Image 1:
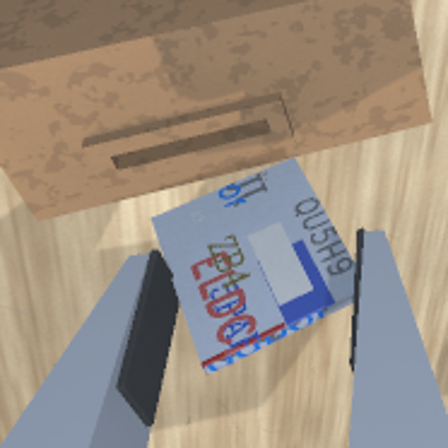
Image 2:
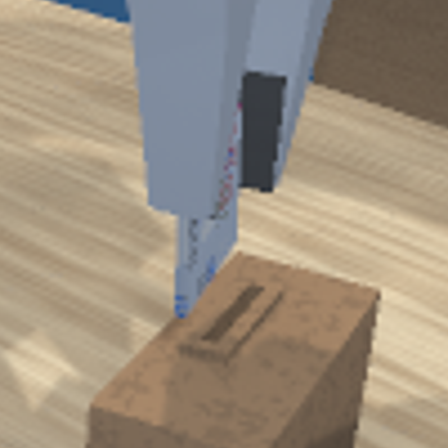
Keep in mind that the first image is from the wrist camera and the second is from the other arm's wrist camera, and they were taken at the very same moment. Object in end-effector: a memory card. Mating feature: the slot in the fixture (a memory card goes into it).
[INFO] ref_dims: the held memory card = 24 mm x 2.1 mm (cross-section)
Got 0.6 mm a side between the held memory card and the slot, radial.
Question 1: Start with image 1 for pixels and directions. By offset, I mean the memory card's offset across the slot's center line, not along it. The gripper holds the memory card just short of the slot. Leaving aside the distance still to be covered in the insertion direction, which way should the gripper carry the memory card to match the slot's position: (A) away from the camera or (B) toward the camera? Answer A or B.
B
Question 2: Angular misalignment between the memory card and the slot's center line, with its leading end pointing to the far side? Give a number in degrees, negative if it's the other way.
6
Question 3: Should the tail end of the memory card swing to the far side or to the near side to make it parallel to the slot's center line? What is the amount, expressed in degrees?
Far side, 6°
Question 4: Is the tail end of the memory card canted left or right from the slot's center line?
Right
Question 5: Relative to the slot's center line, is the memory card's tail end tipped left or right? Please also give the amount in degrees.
Right, 13°
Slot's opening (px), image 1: (192, 144)
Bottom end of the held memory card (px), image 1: (226, 190)
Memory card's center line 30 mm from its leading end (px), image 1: (285, 319)
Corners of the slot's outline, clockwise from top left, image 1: (110, 156), (266, 118), (271, 132), (117, 170)
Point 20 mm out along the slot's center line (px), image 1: (195, 235)
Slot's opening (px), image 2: (234, 312)
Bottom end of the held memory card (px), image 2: (206, 278)
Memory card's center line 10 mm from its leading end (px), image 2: (208, 236)
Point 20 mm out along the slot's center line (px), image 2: (244, 215)
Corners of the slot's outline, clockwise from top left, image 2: (249, 283), (265, 288), (216, 343), (200, 338)
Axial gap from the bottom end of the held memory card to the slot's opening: 7 mm
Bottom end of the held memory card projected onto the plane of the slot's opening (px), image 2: (203, 314)
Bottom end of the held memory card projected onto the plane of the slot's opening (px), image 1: (223, 158)
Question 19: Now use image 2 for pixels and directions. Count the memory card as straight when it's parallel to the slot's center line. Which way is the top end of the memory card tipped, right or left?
It's tipped left.
